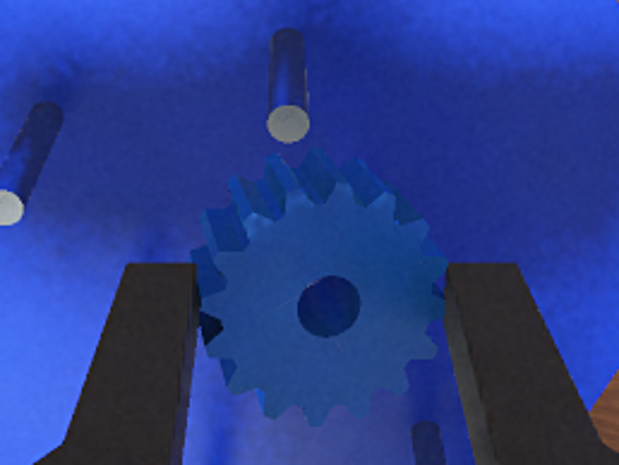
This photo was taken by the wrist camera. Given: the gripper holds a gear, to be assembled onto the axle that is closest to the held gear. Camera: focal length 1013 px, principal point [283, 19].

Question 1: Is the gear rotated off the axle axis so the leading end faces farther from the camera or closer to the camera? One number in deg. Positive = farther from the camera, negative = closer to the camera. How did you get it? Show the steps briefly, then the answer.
Leading end at [303, 259]
10 mm back along its center line: [318, 287]
If it were straight, that would be at [305, 301]
The difference has a component of 12.0 px closer to the camera
At about 6.1 px/mm, that's 12.0 / 6.1 = 2.0 mm
Its tail end leans asin(2.0 / 10) = 12° that way, so its leading end points farther from the camera
=> +12

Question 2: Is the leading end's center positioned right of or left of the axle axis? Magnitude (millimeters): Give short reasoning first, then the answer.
Leading end at [303, 259], axle at [288, 123]
Gap along the axis ≈ 40.2 mm
Pushed straight on, it lands at [299, 132]
Its miss has a component of 11.0 px right
Scale that way ≈ 5.47 px/mm
Offset = 11.0 / 5.47 = 2.0 mm
=> right, 2.0 mm

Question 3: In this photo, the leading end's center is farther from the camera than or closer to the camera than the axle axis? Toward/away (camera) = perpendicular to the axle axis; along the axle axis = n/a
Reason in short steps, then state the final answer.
Leading end at [303, 259], axle at [288, 123]
Gap along the axis ≈ 40.2 mm
Pushed straight on, it lands at [299, 132]
Its miss has a component of 8.6 px farther from the camera
Scale that way ≈ 4.88 px/mm
Offset = 8.6 / 4.88 = 1.8 mm
=> farther

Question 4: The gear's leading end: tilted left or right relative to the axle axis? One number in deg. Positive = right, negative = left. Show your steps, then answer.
Leading end at [303, 259]
10 mm back along its center line: [318, 287]
If it were straight, that would be at [305, 301]
The difference has a component of 14.0 px right
At about 7.31 px/mm, that's 14.0 / 7.31 = 1.9 mm
Its tail end leans asin(1.9 / 10) = 11° that way, so its leading end points left
=> -11

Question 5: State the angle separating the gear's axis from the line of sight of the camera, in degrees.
25°

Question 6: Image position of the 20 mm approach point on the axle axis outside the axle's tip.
[289, 179]
